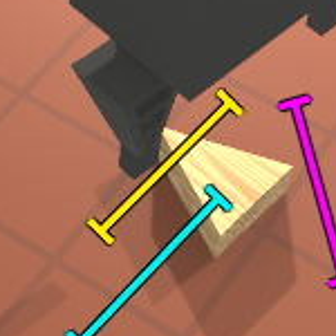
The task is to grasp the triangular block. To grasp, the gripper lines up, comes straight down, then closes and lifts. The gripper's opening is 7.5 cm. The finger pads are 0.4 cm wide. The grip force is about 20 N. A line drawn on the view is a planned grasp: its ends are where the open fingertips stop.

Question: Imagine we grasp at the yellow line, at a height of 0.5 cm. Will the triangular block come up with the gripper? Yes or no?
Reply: Yes
